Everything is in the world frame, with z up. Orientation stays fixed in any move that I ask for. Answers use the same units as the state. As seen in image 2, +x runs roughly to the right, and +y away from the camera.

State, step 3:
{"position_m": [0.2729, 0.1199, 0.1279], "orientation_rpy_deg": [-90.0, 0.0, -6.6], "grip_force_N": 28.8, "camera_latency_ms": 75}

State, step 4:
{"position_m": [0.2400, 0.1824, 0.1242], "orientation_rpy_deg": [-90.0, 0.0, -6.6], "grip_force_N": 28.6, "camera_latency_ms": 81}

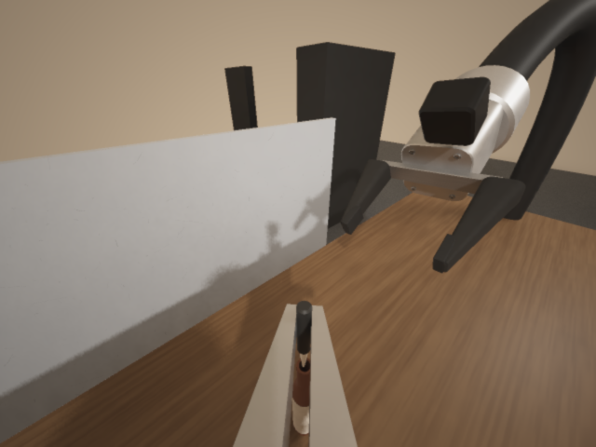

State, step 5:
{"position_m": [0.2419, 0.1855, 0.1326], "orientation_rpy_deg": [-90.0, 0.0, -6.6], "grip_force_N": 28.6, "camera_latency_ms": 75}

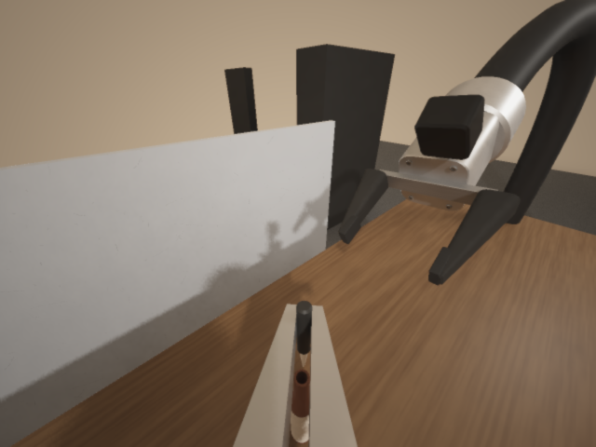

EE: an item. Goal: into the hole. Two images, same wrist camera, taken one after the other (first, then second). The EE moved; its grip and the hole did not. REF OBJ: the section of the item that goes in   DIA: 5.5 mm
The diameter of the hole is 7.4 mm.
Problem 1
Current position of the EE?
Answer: [0.2419, 0.1855, 0.1326]

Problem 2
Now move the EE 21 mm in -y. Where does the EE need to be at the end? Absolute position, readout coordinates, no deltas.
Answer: [0.2419, 0.1645, 0.1326]

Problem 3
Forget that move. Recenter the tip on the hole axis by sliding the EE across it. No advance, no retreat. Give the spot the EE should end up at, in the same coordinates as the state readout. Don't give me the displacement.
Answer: [0.2411, 0.1883, 0.1326]

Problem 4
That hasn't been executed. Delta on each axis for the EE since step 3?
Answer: [-0.0310, 0.0656, 0.0047]
